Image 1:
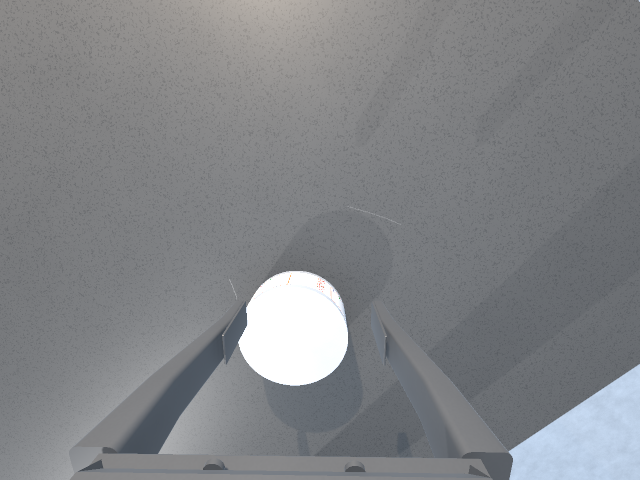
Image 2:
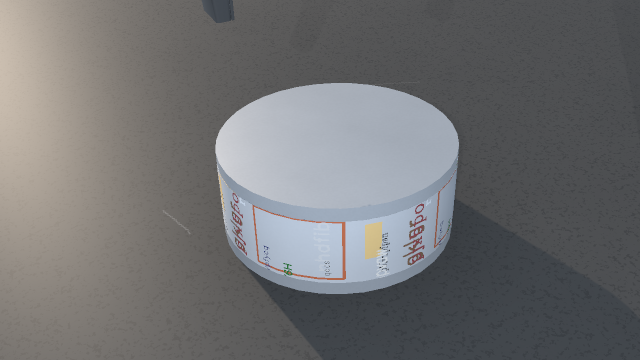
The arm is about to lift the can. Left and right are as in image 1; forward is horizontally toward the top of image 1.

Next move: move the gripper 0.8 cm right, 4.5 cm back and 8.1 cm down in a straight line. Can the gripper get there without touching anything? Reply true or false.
false
